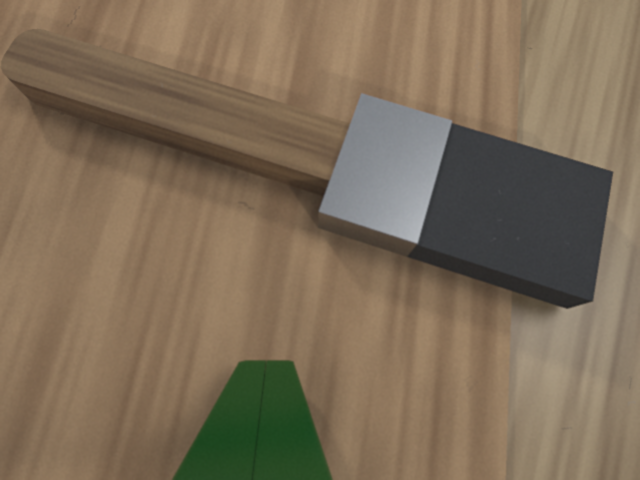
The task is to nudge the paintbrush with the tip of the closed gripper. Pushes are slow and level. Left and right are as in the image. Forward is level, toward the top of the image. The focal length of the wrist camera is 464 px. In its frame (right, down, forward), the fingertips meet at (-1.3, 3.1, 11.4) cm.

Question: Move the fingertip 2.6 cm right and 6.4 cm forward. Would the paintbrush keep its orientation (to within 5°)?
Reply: No
